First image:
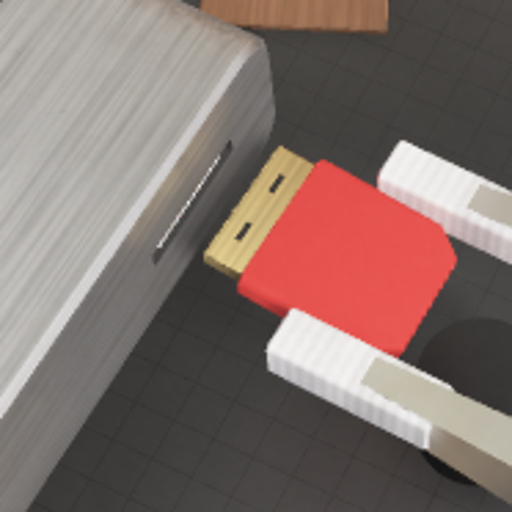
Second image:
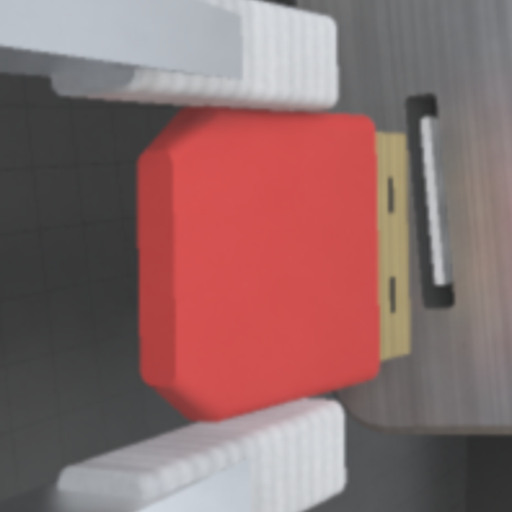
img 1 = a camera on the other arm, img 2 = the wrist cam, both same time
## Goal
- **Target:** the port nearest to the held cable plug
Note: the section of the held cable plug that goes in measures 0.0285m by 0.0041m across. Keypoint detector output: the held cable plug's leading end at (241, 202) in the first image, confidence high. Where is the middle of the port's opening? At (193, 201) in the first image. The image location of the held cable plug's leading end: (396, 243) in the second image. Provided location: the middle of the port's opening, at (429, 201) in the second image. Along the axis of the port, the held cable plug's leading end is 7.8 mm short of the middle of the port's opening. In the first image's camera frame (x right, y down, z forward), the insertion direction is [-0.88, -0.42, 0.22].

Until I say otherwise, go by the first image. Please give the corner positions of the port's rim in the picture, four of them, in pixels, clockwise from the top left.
(230, 138), (232, 150), (154, 267), (151, 256)
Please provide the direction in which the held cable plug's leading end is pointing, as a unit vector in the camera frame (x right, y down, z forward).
[-0.87, -0.48, 0.12]
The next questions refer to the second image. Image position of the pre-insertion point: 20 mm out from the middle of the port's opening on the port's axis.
(358, 206)
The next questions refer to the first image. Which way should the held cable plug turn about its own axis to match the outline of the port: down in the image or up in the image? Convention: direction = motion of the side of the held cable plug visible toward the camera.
down
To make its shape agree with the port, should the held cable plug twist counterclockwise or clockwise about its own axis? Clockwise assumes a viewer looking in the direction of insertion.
counterclockwise
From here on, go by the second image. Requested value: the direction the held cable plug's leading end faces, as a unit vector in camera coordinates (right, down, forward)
[0.51, 0.00, 0.86]
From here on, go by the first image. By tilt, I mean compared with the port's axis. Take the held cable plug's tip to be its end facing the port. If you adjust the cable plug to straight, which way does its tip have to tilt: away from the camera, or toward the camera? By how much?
Away from the camera, 6 degrees
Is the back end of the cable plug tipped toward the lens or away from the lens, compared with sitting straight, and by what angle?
Away from the lens, 6°
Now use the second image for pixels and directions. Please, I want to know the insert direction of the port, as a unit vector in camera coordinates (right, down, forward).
[0.40, 0.00, 0.92]
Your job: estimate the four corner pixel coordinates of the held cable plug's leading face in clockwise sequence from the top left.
(380, 134), (407, 133), (411, 353), (384, 352)
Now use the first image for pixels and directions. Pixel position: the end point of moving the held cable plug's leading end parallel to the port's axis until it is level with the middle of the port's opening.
(207, 185)
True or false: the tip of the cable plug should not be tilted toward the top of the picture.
True
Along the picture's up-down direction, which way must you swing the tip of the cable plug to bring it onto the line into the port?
Downward
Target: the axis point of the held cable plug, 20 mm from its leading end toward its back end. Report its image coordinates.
(329, 252)
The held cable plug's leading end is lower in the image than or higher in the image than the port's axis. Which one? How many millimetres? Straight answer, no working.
4 mm higher
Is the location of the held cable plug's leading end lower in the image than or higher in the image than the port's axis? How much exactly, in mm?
4 mm higher
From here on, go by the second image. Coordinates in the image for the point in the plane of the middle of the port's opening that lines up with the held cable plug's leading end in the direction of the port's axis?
(421, 239)
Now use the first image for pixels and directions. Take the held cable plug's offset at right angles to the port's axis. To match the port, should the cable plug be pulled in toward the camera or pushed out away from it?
Pulled in
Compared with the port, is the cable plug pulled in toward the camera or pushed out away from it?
Pushed out
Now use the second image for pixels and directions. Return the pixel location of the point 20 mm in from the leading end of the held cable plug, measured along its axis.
(298, 253)
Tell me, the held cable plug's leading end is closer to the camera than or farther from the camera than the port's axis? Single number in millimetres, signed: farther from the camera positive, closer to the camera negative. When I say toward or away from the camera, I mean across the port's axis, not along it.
2
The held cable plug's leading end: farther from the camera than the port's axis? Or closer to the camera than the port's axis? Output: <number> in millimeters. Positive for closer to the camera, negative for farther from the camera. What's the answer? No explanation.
-2
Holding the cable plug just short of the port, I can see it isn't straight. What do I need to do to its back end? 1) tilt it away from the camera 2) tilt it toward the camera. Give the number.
2
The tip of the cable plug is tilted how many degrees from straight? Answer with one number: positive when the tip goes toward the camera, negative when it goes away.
+7°
